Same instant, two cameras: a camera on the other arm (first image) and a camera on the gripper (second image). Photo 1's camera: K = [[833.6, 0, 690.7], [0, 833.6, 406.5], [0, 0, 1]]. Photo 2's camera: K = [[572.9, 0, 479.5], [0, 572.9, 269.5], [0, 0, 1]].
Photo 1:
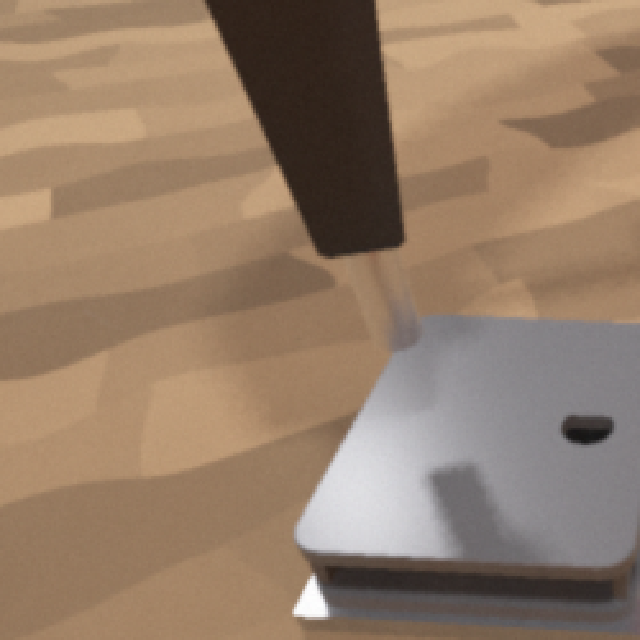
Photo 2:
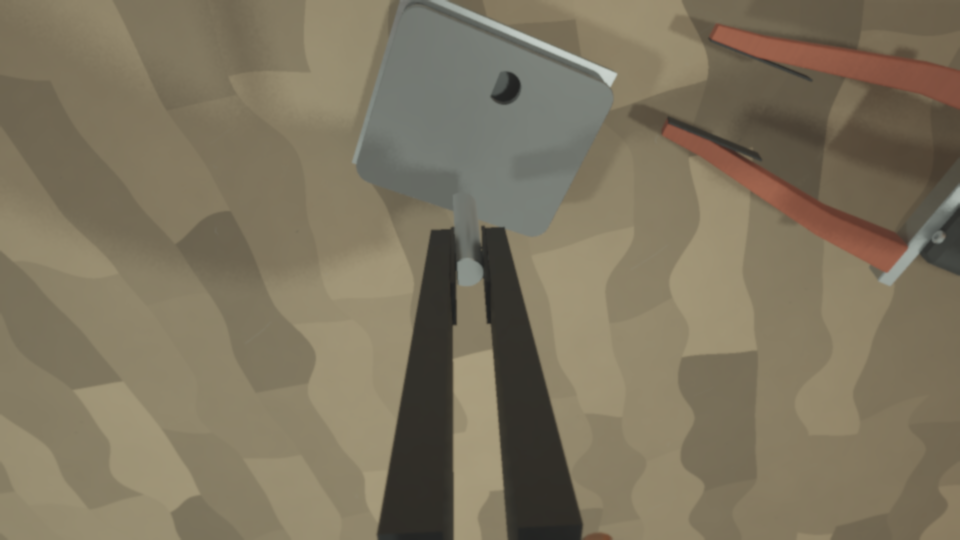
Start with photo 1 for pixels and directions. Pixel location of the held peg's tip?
(398, 336)

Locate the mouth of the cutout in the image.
(587, 426)

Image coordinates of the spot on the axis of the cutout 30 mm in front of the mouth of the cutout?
(577, 325)

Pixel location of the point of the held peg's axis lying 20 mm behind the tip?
(373, 262)

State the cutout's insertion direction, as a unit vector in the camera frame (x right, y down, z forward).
[-0.01, 0.76, 0.65]

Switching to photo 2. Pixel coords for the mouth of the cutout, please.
(504, 88)

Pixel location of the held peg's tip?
(461, 205)

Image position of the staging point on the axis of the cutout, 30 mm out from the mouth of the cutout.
(511, 112)

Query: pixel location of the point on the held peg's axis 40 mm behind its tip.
(466, 264)

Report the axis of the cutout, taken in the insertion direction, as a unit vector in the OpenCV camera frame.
[-0.04, -0.54, 0.84]

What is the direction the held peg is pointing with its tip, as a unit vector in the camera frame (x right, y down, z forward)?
[-0.06, -0.58, 0.81]

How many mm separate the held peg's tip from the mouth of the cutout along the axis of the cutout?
23 mm

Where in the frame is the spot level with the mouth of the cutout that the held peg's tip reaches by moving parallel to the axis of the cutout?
(461, 180)

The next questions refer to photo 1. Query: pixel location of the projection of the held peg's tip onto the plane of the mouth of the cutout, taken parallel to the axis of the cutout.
(419, 413)

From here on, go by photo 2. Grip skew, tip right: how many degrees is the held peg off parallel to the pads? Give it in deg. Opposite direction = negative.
-1

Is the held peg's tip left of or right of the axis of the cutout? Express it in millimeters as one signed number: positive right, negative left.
-22

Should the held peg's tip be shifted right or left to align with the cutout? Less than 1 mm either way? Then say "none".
right

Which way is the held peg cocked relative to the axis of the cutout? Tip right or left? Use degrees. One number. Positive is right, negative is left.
-1

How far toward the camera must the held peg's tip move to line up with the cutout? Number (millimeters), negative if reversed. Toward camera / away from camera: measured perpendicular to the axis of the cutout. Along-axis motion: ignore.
+36

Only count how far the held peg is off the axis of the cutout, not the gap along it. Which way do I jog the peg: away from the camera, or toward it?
toward

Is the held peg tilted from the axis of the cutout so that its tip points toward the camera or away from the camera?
toward

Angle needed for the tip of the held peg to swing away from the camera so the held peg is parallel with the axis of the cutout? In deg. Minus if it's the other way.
+3

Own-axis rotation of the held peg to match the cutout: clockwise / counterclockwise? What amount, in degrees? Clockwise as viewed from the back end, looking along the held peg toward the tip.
clockwise, 23°

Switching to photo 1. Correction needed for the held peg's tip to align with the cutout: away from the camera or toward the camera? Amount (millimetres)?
toward, 16 mm

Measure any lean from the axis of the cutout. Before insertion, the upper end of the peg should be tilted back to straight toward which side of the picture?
Right

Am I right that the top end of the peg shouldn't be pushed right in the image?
No
